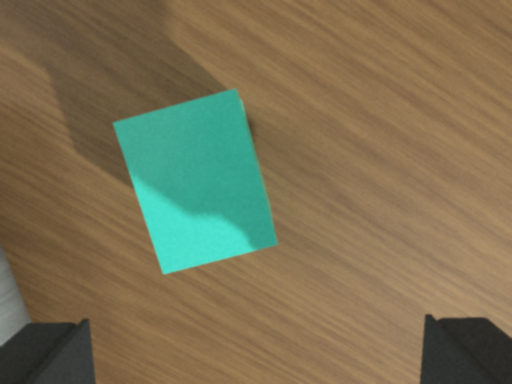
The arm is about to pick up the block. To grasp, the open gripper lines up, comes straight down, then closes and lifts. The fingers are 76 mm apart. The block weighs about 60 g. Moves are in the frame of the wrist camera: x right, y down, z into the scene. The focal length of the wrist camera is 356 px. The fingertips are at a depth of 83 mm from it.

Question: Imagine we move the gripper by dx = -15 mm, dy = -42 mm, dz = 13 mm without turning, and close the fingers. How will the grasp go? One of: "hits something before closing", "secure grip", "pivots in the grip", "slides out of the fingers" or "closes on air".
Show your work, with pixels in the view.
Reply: Open fingertips: (59, 177) and (341, 173)
Their height above the table: 45 mm
Way in: clear.
The fingers overlap it by 3 mm from their tips.
Width at the pads: 37 mm
Once gripped, the pads press on it head-on.
Weight: about 60 g
Center of mass: (209, 174), 3 mm horizontally from the middle of where it's gripped
The pads can hold that.
Answer: secure grip

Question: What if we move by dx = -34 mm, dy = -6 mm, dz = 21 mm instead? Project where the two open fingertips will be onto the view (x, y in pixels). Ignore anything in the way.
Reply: (10, 302) and (271, 299)

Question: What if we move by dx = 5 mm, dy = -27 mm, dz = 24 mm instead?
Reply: (145, 230) and (399, 226)

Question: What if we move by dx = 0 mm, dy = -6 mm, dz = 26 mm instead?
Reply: (132, 297) and (382, 294)
